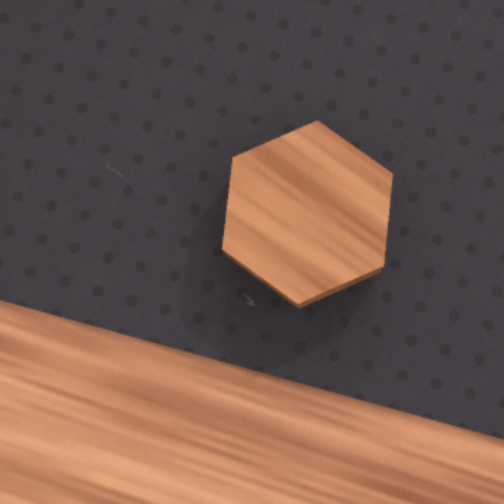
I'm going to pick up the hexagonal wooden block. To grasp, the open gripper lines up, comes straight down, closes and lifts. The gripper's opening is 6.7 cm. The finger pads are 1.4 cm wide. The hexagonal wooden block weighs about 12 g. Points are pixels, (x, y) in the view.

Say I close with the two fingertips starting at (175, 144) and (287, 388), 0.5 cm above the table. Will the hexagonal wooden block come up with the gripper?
No
